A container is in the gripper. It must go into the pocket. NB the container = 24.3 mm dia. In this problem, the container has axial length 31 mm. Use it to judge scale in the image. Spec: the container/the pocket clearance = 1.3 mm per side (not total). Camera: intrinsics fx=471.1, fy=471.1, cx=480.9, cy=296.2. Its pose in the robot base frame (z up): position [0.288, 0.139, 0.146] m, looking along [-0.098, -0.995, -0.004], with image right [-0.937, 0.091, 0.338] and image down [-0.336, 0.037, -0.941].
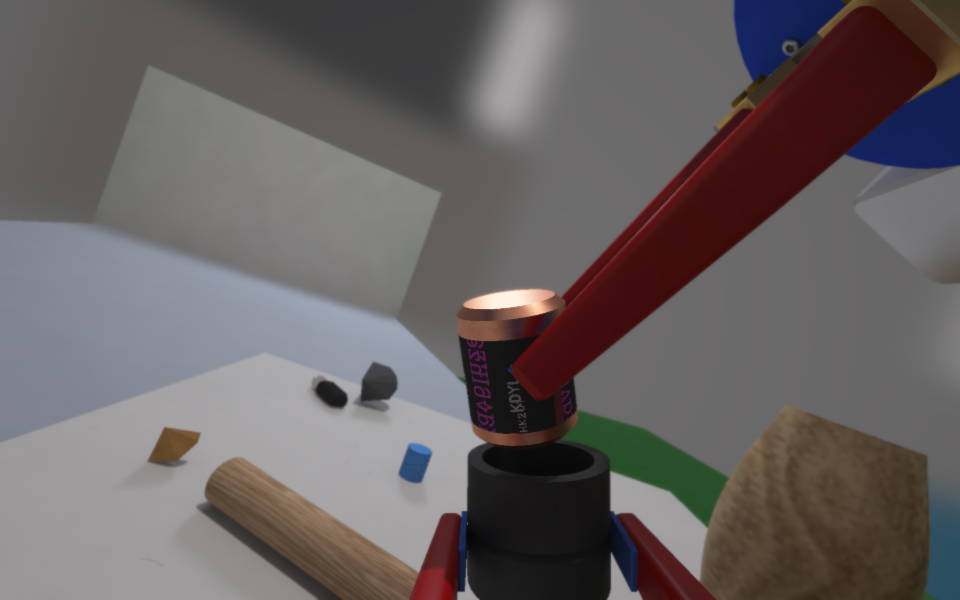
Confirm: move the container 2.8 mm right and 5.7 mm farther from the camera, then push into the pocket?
Not yet. Tilt the container's back end 7° right and 12° farther from the camera, pivoting on its leading end. Then make that move, and slide it straight in.
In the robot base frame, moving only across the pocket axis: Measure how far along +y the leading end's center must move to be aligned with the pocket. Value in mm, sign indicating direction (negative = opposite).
-5.1
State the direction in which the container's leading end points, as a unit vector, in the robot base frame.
[-0.47, -0.11, -0.88]
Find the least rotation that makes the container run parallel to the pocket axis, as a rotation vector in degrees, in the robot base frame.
[9, -9, -4]
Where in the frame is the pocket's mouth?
[537, 456]
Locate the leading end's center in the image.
[525, 428]
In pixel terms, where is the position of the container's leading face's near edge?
[525, 449]
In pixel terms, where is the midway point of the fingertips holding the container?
[518, 378]
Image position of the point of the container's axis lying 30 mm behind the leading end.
[509, 301]
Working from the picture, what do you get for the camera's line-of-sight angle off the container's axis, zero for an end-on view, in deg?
65°
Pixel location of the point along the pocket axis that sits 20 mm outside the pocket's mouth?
[537, 373]
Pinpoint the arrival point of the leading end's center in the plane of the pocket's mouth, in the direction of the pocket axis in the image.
[525, 463]
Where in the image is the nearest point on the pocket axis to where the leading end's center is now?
[537, 422]
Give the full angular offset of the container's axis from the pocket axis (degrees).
13°
